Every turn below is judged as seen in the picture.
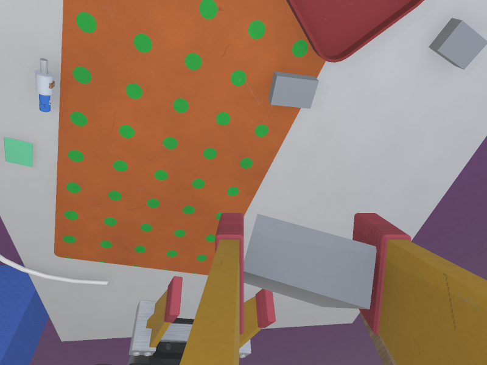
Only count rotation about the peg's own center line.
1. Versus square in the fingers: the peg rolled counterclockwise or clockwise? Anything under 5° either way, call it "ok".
clockwise
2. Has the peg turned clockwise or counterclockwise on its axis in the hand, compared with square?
clockwise
